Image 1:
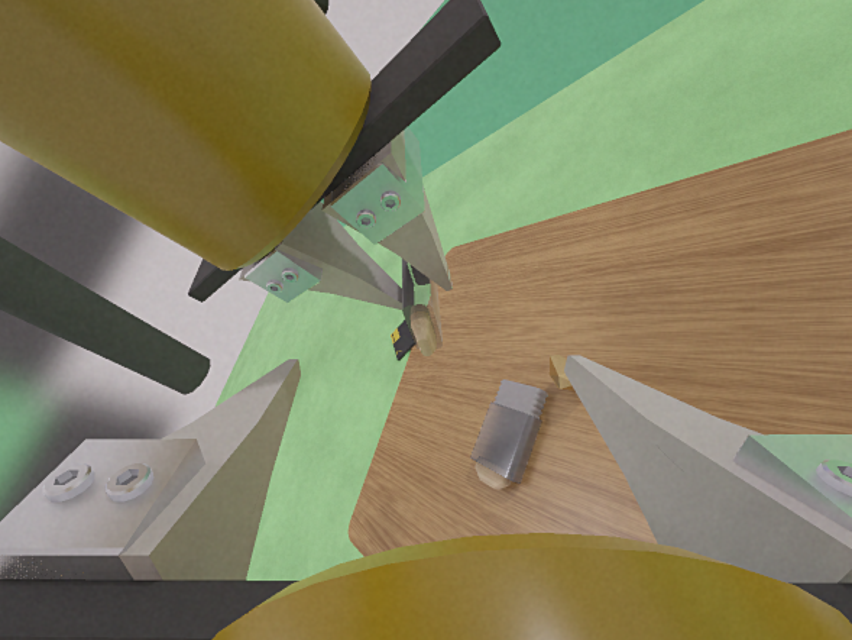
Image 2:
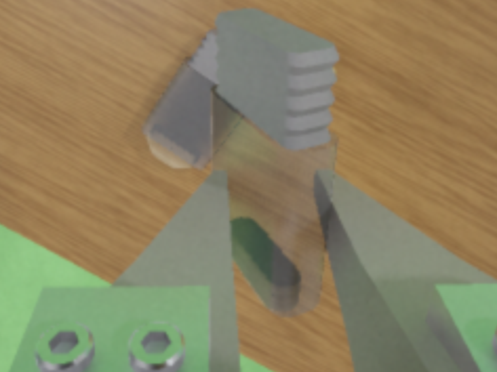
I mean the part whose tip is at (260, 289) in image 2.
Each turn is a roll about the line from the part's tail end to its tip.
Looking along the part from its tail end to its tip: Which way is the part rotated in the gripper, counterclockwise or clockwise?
Counterclockwise
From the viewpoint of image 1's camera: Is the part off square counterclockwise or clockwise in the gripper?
Clockwise
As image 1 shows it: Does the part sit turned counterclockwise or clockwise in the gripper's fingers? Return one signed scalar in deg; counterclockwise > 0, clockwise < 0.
-25
